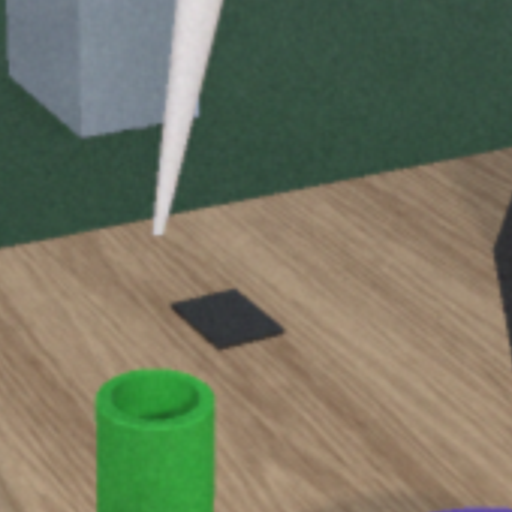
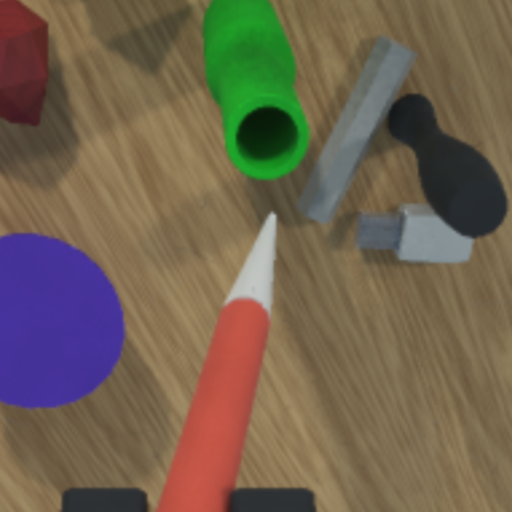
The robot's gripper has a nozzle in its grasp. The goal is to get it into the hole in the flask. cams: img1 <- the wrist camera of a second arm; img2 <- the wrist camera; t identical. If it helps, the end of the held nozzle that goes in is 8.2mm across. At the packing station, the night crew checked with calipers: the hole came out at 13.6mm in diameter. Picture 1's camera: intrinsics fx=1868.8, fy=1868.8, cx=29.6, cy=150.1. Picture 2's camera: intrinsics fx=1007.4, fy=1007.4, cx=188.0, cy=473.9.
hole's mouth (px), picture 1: [155, 396]
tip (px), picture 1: [158, 233]
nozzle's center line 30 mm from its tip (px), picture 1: [190, 50]
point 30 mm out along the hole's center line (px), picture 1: [155, 218]
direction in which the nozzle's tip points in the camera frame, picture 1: [-0.13, 0.91, 0.40]
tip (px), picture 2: [272, 217]
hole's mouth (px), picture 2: [267, 138]
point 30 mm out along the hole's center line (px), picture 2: [277, 180]
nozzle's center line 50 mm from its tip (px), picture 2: [245, 318]
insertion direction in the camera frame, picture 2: [0.00, -0.55, 0.84]
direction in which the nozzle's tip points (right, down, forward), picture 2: [0.16, -0.54, 0.83]
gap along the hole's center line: 23.0 mm
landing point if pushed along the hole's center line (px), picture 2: [265, 183]
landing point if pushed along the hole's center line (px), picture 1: [157, 365]
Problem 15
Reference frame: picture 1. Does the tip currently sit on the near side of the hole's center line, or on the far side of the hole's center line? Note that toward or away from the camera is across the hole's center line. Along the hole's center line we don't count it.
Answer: far side
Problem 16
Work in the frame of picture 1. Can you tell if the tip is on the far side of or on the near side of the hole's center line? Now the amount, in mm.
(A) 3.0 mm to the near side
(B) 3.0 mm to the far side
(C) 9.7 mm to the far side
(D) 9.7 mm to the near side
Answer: C
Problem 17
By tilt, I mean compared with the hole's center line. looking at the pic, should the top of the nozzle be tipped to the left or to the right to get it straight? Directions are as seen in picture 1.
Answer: left
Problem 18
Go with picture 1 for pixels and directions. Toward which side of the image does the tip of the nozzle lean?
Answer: Left
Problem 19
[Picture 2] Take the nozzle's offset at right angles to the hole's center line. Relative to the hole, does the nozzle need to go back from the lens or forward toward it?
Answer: Forward toward the lens, 9.4 mm.
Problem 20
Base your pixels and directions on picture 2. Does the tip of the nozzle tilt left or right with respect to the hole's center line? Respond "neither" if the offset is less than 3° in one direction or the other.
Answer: right
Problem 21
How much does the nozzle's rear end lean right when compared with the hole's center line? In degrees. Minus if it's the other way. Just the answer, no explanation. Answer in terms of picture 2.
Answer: -9
